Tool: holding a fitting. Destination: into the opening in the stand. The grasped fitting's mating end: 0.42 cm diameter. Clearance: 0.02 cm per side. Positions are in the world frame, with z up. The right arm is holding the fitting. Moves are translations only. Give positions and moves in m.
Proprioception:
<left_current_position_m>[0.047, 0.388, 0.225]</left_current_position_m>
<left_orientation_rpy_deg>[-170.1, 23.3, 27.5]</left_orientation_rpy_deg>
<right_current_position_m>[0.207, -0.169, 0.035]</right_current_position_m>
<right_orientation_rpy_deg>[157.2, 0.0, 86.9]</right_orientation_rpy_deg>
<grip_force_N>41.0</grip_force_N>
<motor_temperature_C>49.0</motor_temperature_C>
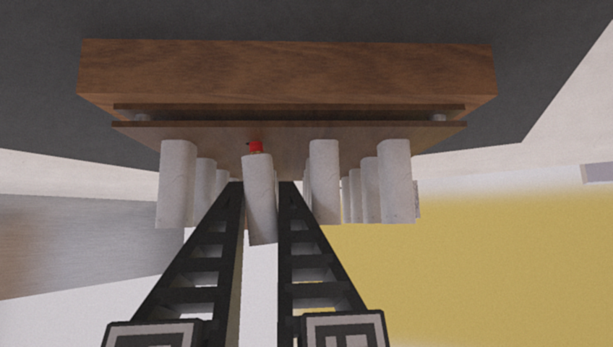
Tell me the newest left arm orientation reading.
[-170.1, 23.3, 27.5]

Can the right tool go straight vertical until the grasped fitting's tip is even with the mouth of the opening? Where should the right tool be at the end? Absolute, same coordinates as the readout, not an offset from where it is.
[0.207, -0.169, 0.035]
